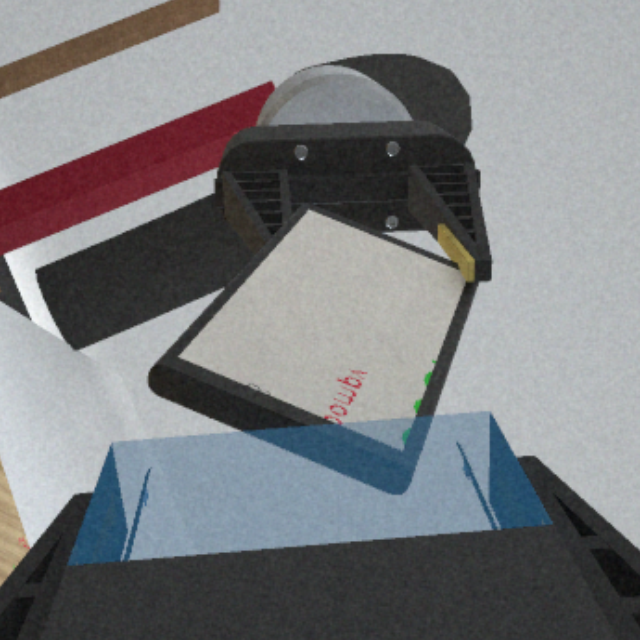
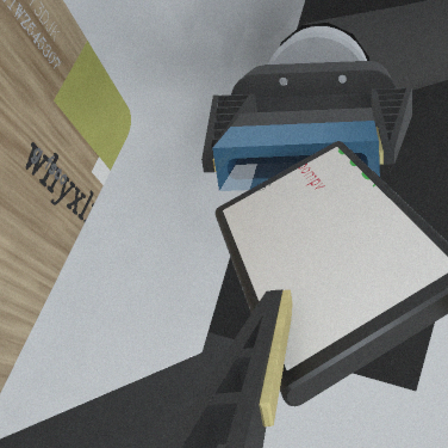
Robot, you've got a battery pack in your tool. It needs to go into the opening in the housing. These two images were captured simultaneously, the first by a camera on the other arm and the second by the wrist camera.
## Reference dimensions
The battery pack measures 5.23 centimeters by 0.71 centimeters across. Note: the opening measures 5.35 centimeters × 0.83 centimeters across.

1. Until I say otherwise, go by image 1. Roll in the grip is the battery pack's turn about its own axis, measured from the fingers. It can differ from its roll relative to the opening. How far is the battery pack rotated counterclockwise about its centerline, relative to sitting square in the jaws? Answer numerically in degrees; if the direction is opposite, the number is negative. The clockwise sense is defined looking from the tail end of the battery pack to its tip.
18
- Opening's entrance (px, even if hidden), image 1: (305, 472)

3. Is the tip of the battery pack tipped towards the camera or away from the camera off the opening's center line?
Away

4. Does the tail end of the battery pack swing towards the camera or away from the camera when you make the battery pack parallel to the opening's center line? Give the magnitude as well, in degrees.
Away, 7°
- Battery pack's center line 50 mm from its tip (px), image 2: (324, 245)
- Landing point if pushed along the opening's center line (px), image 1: (276, 470)
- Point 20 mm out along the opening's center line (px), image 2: (293, 182)
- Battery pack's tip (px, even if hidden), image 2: (281, 180)
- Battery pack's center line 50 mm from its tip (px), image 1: (345, 318)

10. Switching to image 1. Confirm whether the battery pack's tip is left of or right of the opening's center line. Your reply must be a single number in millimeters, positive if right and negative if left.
-4.8

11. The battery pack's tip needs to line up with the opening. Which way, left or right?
Right
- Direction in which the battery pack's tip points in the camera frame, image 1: [-0.28, 0.53, -0.80]
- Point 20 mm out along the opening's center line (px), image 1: (301, 423)
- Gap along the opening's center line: 15.2 mm

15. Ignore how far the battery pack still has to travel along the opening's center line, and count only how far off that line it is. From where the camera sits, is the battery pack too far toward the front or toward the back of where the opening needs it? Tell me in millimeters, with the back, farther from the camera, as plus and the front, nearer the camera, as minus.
-0.6 mm
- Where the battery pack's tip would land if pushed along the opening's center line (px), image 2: (285, 168)

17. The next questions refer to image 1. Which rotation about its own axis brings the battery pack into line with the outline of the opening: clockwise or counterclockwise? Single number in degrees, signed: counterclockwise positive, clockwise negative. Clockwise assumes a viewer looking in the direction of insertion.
-22
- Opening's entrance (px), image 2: (298, 166)

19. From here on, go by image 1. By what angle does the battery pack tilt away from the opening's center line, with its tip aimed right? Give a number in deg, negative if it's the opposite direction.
-19

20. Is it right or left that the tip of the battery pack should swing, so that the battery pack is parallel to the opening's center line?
Right
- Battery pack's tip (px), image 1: (276, 432)

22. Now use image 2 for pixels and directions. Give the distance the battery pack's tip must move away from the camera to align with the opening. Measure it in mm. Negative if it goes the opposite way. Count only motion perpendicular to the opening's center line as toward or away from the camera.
-2.4
